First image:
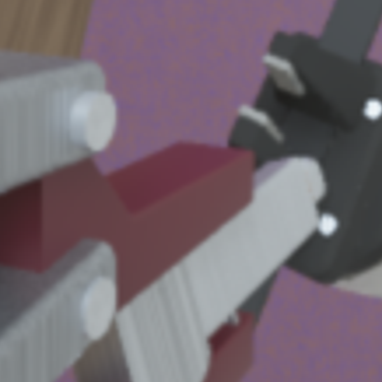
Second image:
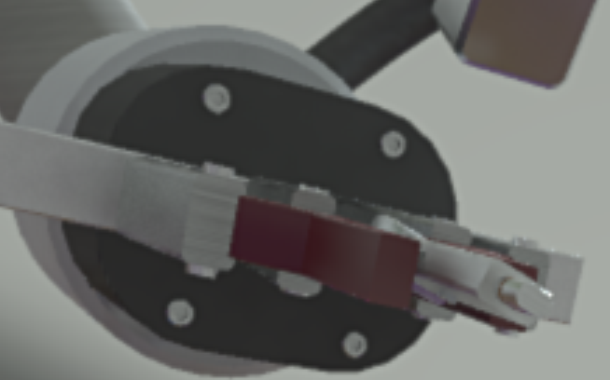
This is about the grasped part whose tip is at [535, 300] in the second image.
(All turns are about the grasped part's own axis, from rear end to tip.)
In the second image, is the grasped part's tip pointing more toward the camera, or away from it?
toward

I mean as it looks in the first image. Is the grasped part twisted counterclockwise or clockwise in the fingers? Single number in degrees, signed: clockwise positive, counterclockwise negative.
-18

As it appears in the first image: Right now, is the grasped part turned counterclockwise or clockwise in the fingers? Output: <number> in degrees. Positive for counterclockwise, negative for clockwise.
18
